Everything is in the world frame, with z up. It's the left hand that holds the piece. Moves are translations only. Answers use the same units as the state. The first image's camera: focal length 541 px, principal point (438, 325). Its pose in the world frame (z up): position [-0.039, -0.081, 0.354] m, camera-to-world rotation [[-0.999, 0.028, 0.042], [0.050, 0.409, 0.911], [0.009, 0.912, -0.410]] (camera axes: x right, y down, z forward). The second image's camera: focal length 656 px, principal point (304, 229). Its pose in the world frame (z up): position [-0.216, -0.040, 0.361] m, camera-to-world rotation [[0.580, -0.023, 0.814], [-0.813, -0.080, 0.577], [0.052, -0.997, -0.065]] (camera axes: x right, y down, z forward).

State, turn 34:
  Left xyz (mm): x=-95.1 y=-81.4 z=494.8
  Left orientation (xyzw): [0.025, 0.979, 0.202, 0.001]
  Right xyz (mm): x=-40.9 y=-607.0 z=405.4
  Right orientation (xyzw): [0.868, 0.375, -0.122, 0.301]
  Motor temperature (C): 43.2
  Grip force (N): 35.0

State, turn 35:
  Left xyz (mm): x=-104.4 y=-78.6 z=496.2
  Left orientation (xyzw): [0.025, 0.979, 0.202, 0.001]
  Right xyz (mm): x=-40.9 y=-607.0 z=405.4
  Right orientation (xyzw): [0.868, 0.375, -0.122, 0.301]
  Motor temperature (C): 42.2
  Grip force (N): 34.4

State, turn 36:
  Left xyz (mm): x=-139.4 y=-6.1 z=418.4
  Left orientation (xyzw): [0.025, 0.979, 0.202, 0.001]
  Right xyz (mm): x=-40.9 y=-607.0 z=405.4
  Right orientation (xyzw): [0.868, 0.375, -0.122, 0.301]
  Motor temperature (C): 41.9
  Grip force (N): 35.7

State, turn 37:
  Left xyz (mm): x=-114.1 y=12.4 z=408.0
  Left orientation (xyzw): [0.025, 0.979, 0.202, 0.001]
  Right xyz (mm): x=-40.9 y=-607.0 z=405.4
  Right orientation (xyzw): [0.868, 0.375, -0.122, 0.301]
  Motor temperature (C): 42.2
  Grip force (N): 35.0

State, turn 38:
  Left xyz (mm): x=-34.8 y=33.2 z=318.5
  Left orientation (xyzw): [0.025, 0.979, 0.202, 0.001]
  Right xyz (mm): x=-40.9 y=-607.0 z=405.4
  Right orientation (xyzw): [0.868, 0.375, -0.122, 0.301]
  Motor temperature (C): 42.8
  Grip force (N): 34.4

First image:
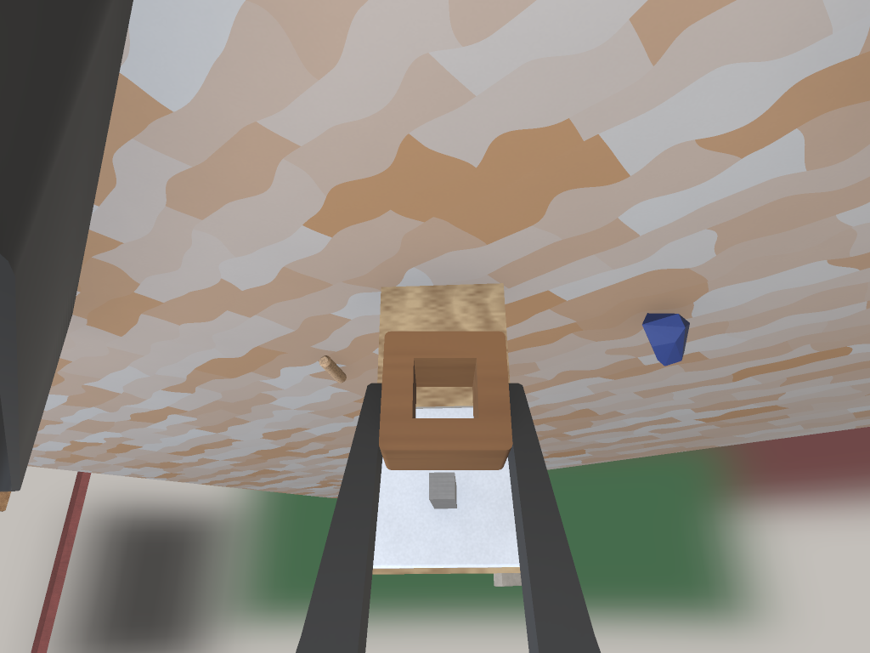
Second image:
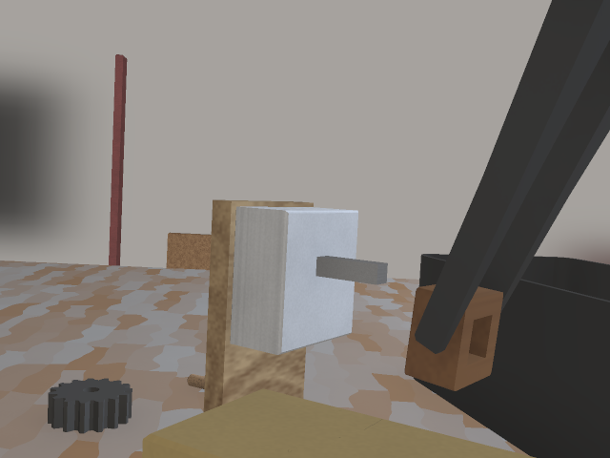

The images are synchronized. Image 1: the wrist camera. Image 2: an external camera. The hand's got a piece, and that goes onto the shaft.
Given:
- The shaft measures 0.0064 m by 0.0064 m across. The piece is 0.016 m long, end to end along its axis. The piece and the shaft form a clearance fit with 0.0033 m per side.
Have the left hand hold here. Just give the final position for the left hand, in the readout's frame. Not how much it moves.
x=-34.8 y=33.2 z=318.5
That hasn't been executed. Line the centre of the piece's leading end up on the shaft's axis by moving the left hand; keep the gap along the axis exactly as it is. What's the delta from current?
x=1.6 y=0.0 z=13.4
